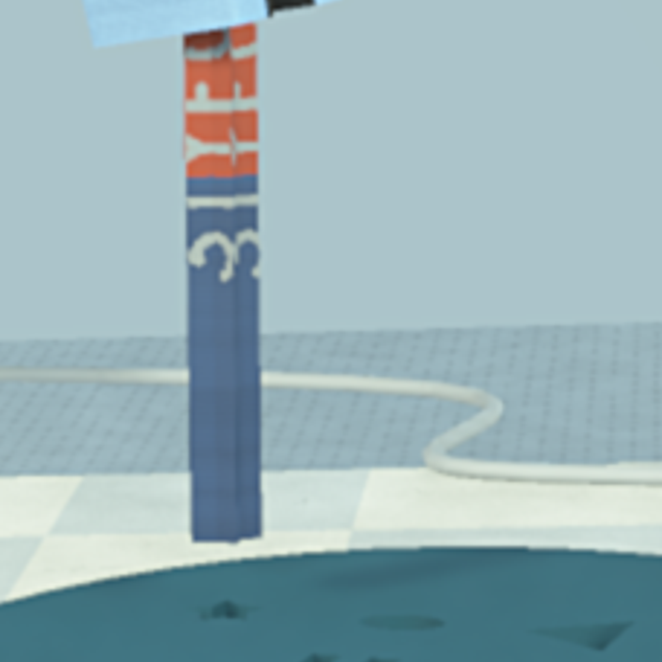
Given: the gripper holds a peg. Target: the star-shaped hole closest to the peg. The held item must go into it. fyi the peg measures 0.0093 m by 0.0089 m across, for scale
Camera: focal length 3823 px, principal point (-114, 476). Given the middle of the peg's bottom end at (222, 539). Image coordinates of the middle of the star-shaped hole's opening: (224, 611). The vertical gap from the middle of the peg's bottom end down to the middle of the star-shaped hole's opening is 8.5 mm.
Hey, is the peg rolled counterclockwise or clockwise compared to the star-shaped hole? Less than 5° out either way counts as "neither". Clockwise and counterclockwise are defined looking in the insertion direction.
Clockwise
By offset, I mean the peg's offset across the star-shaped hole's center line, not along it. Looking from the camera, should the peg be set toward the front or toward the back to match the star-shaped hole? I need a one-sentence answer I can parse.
It should be set toward the front.
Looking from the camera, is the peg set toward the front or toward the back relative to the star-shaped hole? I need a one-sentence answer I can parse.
It is set toward the back.
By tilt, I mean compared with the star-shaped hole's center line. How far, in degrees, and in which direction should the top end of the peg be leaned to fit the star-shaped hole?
2° to the left
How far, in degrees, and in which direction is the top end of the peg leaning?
2° to the right
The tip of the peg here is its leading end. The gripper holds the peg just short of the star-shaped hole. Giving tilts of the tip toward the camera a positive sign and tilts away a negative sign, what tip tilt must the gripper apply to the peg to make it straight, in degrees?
-5°
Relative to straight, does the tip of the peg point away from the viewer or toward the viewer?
toward
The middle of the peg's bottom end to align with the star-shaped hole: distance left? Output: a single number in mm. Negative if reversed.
0.3
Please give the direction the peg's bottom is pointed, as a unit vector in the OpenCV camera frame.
[0.02, 0.99, 0.14]
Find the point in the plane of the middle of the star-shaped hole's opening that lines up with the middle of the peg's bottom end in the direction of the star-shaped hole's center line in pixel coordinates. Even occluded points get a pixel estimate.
(226, 604)
